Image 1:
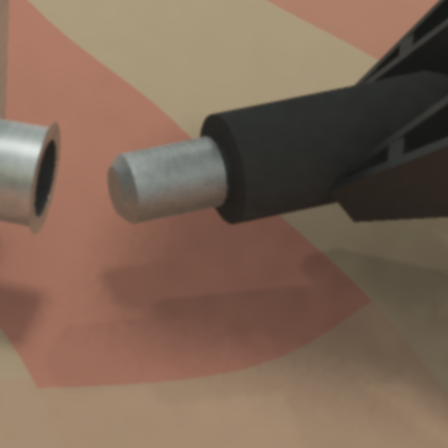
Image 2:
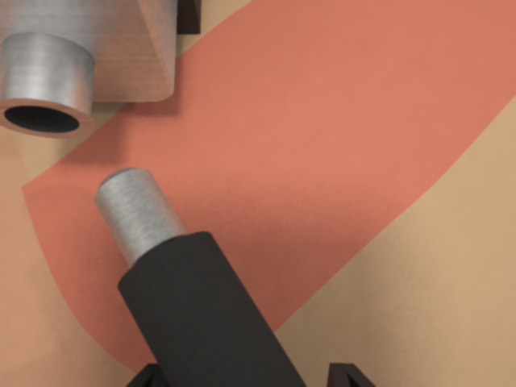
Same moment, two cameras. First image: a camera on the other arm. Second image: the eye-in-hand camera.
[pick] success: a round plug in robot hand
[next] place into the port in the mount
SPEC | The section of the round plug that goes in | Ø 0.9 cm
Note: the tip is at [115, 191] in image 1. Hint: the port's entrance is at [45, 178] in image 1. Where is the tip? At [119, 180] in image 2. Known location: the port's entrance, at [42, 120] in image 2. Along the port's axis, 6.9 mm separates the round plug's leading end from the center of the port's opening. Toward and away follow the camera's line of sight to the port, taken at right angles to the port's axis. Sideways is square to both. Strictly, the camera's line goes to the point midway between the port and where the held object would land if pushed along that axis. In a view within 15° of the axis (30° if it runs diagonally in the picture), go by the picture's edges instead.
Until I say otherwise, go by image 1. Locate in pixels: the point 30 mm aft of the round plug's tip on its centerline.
[341, 144]
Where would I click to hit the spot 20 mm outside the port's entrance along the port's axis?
[216, 209]
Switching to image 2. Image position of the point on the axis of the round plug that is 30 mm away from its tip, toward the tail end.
[228, 367]
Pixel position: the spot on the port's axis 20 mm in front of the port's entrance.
[26, 268]
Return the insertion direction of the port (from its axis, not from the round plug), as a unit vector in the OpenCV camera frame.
[0.00, -0.97, 0.25]
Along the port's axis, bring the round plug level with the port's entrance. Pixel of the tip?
[122, 136]
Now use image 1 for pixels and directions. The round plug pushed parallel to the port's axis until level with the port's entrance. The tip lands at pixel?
[62, 181]
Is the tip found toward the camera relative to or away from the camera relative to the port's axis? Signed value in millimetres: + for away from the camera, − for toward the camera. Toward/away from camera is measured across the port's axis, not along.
11.0
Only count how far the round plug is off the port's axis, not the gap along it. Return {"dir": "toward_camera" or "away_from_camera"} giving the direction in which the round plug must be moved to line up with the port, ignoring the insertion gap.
{"dir": "toward_camera"}
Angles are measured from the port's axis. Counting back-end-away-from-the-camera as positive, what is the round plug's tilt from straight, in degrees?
25 degrees
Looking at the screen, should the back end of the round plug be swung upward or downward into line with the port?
downward
